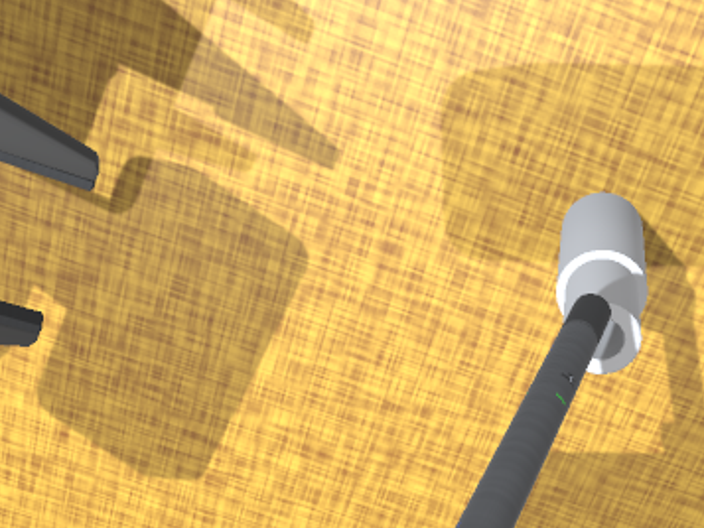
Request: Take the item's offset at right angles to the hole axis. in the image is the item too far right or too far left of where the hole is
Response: too far left
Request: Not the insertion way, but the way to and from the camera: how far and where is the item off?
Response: 12 mm too close to the camera
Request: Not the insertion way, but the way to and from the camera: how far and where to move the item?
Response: 12 mm farther from the camera
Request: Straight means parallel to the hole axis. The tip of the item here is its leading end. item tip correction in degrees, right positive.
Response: -11
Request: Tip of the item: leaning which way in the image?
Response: Right
